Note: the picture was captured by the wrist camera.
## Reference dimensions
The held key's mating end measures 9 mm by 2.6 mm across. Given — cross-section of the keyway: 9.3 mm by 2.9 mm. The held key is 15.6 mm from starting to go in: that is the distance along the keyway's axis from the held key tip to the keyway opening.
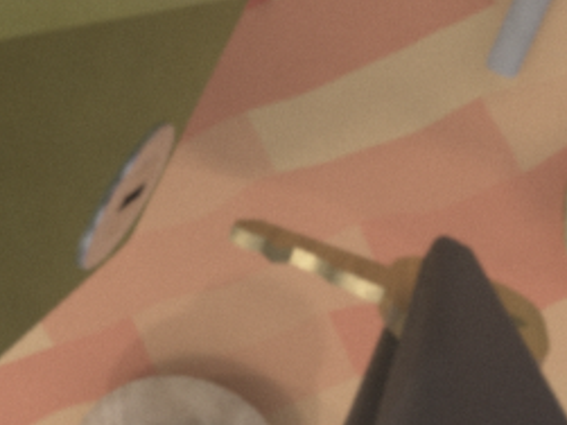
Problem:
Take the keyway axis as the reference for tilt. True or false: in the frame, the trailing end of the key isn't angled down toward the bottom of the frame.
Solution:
True
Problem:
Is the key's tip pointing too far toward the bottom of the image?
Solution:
Yes
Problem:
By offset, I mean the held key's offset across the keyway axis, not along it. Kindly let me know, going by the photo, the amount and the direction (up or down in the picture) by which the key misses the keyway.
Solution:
Up, 2.5 mm
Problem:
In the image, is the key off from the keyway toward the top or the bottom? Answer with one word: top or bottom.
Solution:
top
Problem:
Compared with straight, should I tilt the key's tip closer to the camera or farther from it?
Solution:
Closer to the camera.
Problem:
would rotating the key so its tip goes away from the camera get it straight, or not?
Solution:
no
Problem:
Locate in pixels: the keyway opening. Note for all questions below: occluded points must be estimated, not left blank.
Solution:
(132, 196)
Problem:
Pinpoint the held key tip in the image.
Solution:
(232, 229)
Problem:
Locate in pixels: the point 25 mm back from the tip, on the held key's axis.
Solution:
(385, 285)
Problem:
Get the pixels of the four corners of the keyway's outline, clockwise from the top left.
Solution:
(124, 197), (147, 180), (139, 196), (116, 214)
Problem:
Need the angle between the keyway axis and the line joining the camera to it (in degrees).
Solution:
79.4°
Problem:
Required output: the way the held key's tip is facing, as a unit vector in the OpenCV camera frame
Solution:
[-0.94, -0.35, -0.05]
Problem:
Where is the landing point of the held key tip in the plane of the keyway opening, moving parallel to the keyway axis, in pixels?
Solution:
(139, 181)
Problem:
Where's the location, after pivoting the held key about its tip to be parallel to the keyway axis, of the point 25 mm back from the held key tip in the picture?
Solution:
(376, 304)
